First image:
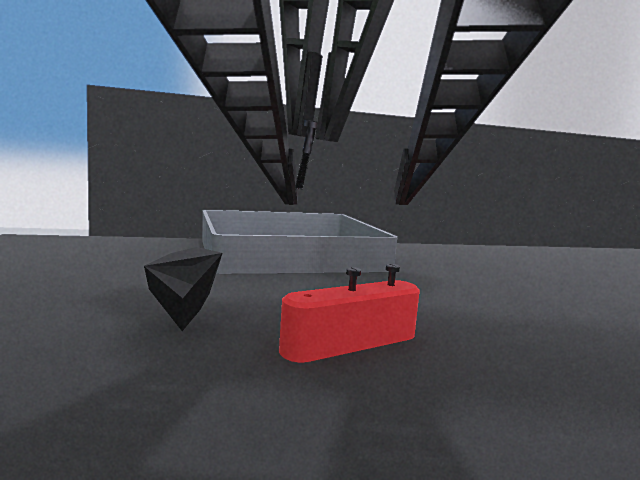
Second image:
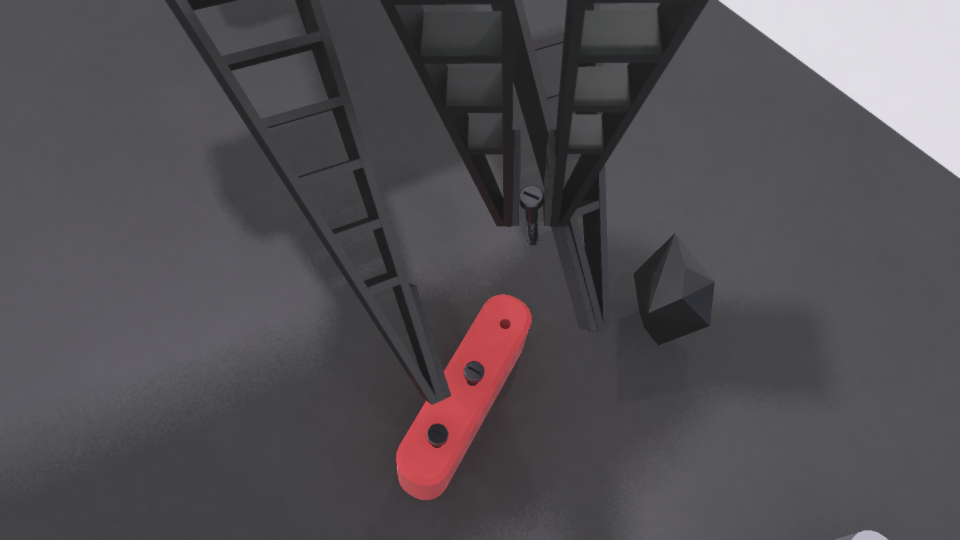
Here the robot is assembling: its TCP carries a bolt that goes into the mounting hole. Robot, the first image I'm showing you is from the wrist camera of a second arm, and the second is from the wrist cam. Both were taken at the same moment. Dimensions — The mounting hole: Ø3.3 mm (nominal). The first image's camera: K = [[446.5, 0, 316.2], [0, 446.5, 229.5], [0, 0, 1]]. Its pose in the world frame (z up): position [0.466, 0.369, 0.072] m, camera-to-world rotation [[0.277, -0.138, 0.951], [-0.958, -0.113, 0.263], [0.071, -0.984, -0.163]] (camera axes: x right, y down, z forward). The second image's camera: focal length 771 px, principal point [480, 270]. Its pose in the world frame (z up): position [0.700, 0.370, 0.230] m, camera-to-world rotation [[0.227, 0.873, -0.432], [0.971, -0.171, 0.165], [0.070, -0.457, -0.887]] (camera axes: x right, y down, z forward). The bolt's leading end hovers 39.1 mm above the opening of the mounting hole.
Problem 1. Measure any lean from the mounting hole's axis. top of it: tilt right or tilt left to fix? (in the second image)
right
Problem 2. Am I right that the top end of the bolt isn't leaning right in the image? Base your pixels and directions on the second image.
Yes
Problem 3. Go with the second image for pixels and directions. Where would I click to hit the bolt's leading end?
[532, 241]
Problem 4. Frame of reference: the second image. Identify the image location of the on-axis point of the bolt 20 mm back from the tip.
[531, 202]
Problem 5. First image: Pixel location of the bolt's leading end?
[298, 188]
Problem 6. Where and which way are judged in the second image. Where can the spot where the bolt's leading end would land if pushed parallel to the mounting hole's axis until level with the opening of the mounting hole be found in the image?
[515, 305]
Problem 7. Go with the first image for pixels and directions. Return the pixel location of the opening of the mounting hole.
[307, 295]
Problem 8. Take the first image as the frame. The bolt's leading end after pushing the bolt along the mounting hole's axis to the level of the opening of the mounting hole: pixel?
[291, 297]
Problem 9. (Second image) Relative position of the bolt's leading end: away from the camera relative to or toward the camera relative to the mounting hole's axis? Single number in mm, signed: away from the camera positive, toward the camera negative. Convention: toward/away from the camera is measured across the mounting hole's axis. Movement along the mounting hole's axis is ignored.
6.7
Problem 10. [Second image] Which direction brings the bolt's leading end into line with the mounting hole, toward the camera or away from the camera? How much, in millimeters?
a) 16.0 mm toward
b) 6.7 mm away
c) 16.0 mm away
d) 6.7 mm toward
d
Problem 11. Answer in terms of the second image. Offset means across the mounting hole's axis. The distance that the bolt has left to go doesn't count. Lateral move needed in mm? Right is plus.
-1.6 mm
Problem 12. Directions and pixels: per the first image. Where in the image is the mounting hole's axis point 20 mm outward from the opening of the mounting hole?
[311, 241]
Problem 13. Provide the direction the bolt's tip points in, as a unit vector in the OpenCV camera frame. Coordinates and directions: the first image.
[-0.22, 0.96, 0.19]
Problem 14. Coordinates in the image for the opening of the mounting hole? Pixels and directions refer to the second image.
[505, 323]
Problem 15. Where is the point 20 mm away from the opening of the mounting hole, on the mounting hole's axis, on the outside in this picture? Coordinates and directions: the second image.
[512, 294]
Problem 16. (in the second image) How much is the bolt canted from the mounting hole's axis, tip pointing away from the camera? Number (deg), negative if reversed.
5
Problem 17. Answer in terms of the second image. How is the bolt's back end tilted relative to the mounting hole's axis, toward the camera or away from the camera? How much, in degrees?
toward, 5°
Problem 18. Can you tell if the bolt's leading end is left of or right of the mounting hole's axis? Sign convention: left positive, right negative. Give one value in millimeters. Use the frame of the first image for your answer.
5.8
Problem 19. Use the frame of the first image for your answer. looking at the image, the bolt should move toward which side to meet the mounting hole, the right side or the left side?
the right side
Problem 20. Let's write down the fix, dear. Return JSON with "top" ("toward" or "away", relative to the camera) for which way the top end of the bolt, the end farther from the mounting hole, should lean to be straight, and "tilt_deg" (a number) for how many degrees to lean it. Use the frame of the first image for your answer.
{"top": "away", "tilt_deg": 2}
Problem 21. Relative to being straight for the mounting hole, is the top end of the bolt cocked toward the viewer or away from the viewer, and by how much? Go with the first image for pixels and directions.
Toward the viewer, 2°
